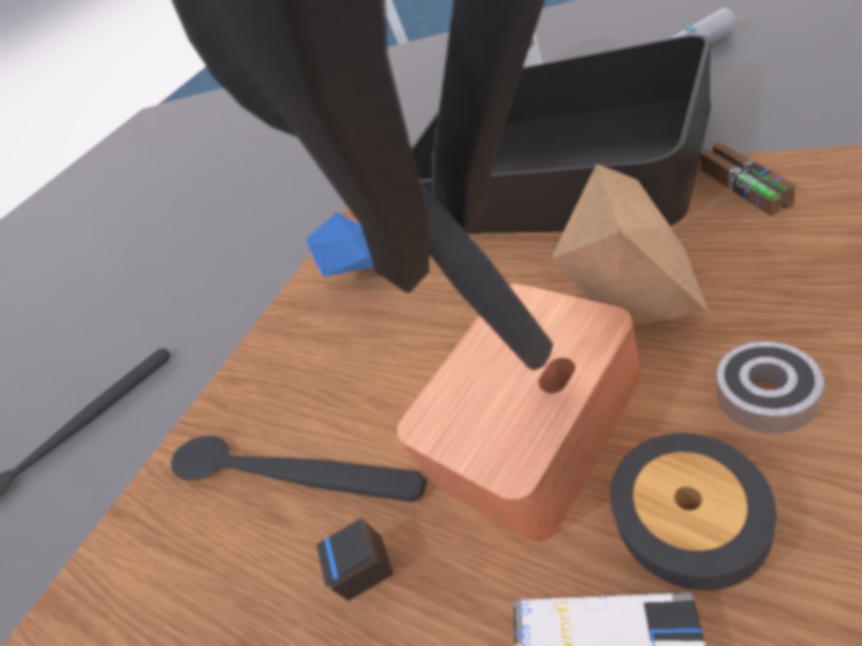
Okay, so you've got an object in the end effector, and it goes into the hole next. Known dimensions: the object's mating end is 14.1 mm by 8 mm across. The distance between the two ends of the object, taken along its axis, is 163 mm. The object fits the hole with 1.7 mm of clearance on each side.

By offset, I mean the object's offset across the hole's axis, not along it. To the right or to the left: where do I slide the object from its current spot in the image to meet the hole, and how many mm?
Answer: To the right, 2.8 mm
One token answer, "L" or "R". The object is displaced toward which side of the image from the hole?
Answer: L
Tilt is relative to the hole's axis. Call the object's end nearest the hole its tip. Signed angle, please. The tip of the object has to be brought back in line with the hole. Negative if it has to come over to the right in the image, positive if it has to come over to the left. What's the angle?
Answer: 10°
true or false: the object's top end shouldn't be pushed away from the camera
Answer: false
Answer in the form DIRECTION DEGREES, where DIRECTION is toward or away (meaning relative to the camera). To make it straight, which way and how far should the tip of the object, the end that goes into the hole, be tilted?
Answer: toward 10
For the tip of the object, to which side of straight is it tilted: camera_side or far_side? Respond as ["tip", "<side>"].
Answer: ["tip", "far_side"]
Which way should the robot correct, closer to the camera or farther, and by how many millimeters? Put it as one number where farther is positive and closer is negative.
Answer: -3.2 mm
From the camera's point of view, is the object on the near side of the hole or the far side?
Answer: The far side.
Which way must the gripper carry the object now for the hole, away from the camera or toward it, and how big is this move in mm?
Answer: Toward the camera, 3.2 mm.
